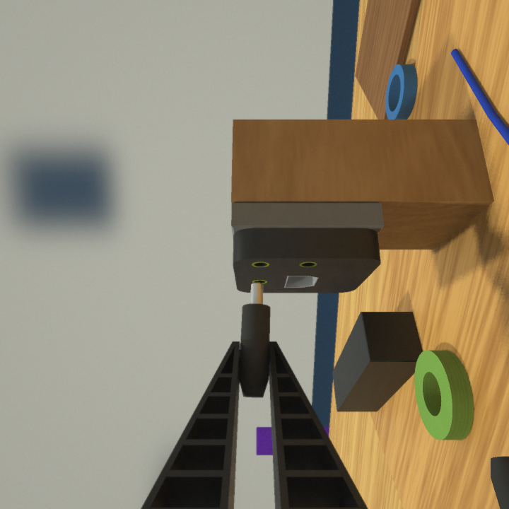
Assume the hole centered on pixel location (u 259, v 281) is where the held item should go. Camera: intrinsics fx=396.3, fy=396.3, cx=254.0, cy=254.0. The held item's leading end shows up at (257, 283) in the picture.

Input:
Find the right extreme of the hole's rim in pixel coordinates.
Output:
(265, 281)

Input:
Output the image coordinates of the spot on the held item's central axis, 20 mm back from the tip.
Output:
(255, 327)

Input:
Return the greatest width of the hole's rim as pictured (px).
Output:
11

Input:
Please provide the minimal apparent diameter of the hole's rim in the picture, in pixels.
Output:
3

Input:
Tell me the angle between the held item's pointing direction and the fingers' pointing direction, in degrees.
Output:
45

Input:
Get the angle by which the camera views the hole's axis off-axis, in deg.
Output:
75

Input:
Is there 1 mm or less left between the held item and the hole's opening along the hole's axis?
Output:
No

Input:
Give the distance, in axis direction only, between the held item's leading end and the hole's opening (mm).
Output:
8.7

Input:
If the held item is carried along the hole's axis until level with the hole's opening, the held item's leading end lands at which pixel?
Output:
(257, 264)

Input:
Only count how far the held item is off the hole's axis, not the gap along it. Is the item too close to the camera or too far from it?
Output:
Too close

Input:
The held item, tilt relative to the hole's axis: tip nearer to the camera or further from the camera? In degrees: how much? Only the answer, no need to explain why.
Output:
3 degrees further

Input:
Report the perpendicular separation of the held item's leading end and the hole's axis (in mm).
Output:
29.8
